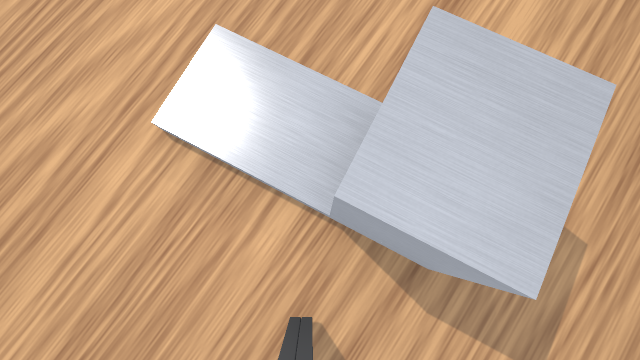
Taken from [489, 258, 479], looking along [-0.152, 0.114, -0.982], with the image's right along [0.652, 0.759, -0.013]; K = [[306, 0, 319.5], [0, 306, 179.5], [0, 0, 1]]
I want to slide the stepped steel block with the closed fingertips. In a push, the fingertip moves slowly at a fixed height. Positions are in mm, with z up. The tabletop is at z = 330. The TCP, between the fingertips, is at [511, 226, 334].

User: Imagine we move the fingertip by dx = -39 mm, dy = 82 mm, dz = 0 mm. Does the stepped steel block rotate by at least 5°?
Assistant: Yes.
